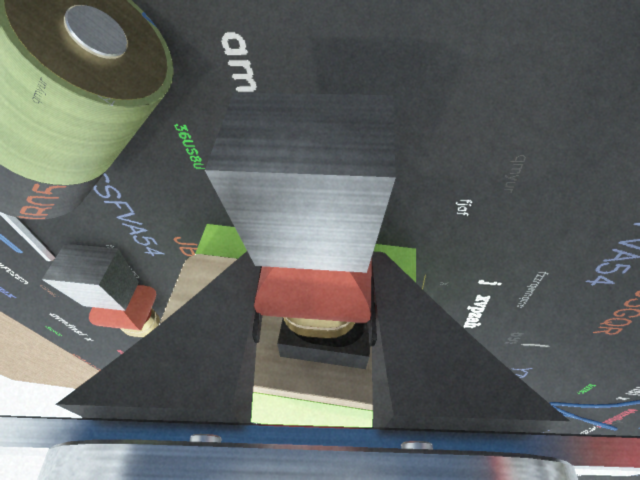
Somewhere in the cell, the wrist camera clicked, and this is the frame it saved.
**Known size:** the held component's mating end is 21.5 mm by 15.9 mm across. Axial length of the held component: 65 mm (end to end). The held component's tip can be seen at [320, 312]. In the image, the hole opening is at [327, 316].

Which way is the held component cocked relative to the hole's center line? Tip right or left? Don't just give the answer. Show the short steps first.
Tip at [320, 312]
50 mm back along its center line: [310, 195]
If it were straight, that would be at [321, 197]
The difference has a component of 10.7 px left
At about 5.31 px/mm, that's 10.7 / 5.31 = 2.0 mm
Its rear end leans asin(2.0 / 50) = 2° that way, so its tip points right
Final answer: right

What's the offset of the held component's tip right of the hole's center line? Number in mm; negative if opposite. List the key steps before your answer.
Tip at [320, 312], hole at [327, 316]
Gap along the axis ≈ 1.8 mm
Pushed straight in, it lands at [320, 314]
Its miss has a component of 7.6 px left
Scale that way ≈ 3.41 px/mm
Offset = 7.6 / 3.41 = 2.2 mm
Final answer: -2.2

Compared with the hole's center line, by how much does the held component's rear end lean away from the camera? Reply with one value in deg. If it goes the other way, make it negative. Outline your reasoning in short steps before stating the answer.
Tip at [320, 312]
50 mm back along its center line: [310, 195]
If it were straight, that would be at [321, 197]
The difference has a component of 1.0 px away from the camera
At about 3.99 px/mm, that's 1.0 / 3.99 = 0.3 mm
Its rear end leans asin(0.3 / 50) = 0° that way
Final answer: 0

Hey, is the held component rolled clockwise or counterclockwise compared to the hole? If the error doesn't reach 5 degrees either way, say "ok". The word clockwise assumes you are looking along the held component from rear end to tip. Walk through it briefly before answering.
Across its tip, its midline runs from [285, 309] to [354, 314]
Matched to the hole, that would run from [286, 308] to [354, 316]
So it's rolled about 3° counterclockwise
Final answer: ok

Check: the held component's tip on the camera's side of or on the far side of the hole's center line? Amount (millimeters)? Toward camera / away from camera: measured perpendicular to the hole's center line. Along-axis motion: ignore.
far side, 0.4 mm

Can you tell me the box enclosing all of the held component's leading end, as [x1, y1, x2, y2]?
[285, 288, 354, 337]

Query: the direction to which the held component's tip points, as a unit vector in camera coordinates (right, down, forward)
[0.04, 0.60, 0.80]

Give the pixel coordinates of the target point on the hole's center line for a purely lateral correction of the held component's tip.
[327, 313]
